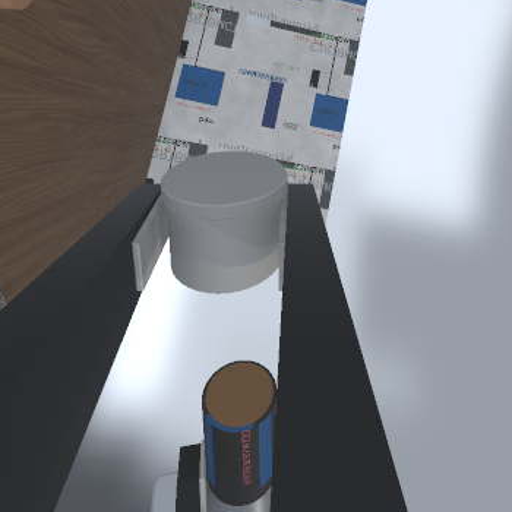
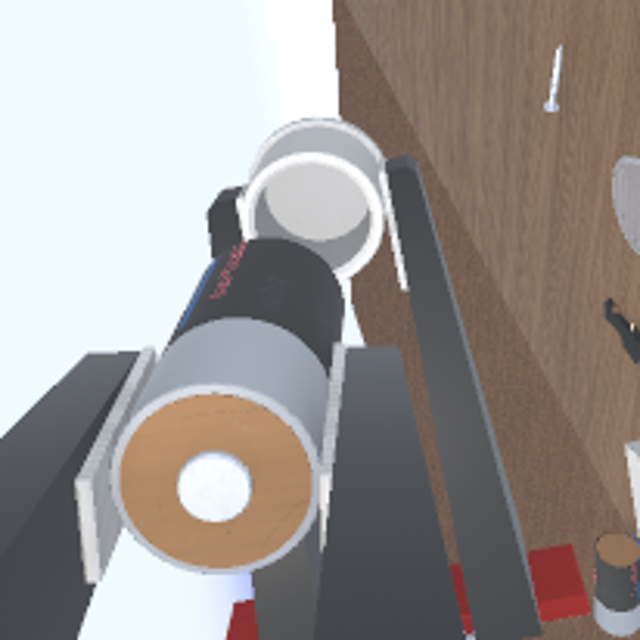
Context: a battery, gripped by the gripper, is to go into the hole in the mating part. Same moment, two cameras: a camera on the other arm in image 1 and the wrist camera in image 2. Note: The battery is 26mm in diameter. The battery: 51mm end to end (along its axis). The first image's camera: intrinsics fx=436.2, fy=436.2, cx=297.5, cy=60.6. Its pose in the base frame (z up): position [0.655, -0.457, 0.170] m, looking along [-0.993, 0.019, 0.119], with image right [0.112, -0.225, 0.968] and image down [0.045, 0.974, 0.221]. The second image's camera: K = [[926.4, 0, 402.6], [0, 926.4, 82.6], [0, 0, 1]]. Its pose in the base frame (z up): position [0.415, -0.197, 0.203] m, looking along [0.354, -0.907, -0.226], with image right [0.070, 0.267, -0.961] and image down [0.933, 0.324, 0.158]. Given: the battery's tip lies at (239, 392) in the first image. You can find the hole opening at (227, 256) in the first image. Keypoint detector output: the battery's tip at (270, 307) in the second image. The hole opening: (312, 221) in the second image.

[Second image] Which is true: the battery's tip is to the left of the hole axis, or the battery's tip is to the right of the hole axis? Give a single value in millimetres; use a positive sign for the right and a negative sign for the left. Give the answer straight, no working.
-4
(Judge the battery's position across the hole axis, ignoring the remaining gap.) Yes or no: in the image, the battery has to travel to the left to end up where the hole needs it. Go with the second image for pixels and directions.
No
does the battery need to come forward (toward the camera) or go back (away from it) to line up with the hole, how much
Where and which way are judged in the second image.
back, 6 mm
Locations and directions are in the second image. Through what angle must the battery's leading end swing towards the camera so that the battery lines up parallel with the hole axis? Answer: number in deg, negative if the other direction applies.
2
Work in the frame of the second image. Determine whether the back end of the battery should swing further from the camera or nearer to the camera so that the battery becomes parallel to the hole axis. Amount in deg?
Further, 2°
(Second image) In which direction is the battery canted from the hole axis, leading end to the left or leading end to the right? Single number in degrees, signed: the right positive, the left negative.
1
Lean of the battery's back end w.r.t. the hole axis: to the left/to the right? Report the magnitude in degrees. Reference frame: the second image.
Left, 1°
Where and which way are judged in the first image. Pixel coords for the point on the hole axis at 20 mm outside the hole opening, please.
(229, 312)
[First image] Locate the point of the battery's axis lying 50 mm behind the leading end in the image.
(243, 500)
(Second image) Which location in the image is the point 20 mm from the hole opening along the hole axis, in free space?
(305, 255)
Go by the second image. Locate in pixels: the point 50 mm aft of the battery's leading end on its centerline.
(216, 483)
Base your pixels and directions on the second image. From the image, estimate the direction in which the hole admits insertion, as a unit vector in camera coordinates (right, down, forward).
[-0.02, -0.22, 0.97]
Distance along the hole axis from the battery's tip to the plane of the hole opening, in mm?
57 mm
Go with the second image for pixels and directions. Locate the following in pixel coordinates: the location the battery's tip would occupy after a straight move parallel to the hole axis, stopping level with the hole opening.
(300, 194)
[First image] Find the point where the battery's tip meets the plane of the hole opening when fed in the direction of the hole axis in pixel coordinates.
(235, 242)
